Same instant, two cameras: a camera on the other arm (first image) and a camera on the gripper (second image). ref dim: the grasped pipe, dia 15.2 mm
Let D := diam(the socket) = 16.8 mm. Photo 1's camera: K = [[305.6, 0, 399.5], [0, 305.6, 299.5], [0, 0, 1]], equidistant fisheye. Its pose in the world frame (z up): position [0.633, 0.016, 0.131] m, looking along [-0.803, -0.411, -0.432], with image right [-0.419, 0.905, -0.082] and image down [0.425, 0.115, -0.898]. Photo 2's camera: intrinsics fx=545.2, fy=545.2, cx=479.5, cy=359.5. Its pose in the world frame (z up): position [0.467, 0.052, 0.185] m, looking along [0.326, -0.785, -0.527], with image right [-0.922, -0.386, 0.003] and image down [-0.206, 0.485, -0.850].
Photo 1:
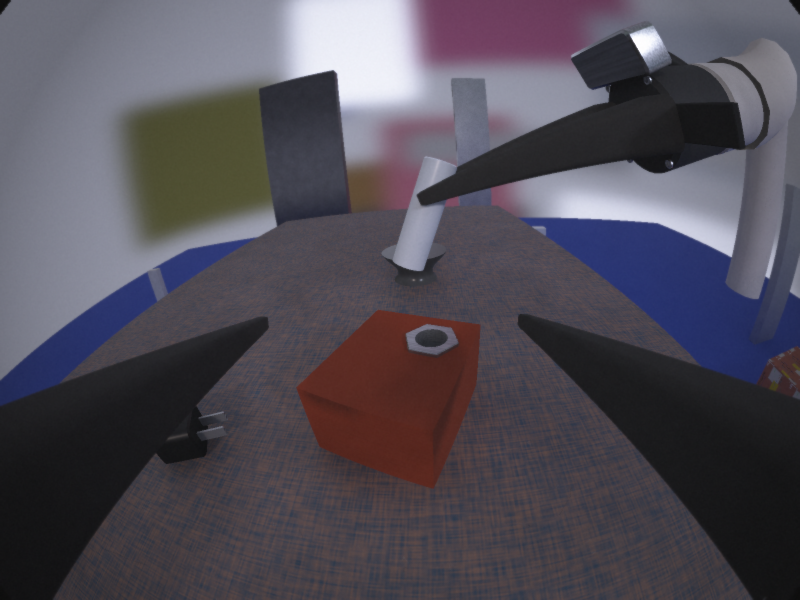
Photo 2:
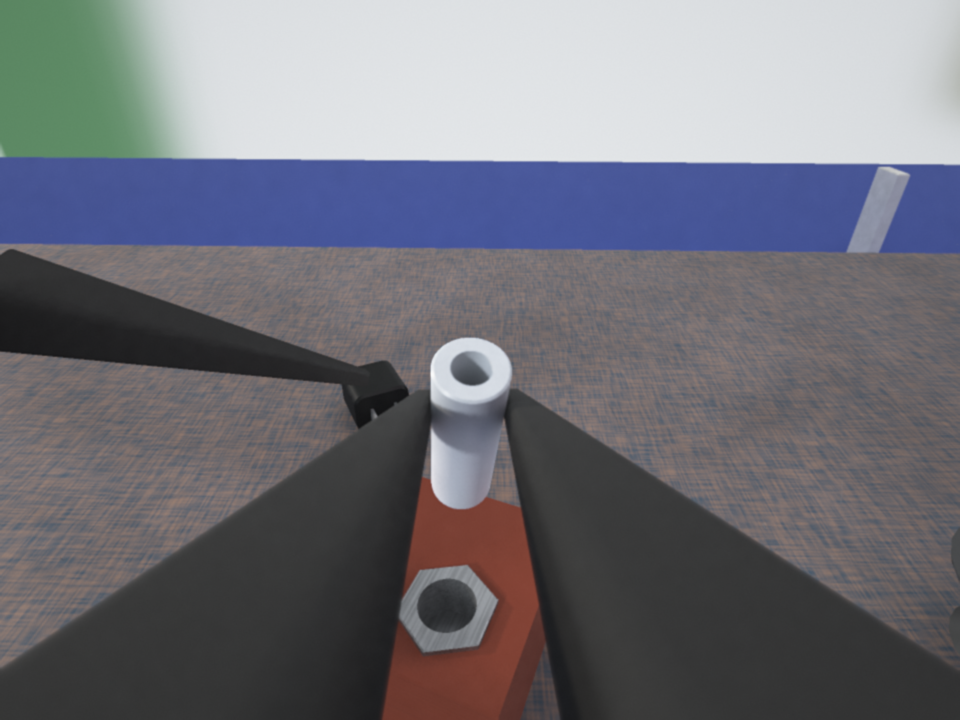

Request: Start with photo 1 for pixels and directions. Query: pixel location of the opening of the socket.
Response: [431, 337]
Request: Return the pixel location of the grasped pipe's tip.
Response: [408, 264]
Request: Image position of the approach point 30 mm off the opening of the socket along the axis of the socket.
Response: [429, 283]
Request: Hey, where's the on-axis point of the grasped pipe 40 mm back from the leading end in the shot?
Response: [434, 181]
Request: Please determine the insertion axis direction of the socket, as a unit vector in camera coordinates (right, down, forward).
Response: [0.08, 0.90, 0.43]
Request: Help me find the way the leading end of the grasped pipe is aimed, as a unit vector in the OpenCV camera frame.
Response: [-0.29, 0.88, 0.37]
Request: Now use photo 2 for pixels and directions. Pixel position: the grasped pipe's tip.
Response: [461, 480]
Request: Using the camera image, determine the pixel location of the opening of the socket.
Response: [447, 604]
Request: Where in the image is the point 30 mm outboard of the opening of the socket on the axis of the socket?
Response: [443, 531]
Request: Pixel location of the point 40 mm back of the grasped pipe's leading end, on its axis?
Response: [469, 396]
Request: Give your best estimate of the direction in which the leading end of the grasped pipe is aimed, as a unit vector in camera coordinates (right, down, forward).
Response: [-0.07, 0.60, 0.80]
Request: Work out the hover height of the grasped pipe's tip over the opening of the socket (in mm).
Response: 38.4 mm
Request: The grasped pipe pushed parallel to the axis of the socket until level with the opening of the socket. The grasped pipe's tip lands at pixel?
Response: [463, 576]
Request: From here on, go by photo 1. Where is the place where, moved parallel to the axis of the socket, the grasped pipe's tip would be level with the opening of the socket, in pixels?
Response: [413, 334]
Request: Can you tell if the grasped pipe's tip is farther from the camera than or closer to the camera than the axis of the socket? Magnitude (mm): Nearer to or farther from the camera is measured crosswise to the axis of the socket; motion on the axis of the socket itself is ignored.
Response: Farther, 4.3 mm
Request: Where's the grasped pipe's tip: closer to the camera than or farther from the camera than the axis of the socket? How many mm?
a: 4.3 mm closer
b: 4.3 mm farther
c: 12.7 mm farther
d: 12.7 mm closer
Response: b
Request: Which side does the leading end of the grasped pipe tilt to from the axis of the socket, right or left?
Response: Left
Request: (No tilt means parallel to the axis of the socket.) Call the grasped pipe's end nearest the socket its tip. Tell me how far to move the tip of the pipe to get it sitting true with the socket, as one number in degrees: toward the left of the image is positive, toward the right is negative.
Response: -21°
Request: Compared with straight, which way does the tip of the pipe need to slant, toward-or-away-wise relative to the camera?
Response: Away from the camera
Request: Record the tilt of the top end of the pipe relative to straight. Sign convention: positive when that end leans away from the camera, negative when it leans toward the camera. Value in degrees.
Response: 4°
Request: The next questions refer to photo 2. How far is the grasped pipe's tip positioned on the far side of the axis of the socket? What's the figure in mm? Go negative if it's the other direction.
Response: 8.9
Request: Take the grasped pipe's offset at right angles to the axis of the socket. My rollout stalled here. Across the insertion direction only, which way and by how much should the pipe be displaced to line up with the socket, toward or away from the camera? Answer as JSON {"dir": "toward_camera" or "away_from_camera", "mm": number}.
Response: {"dir": "toward_camera", "mm": 8.9}
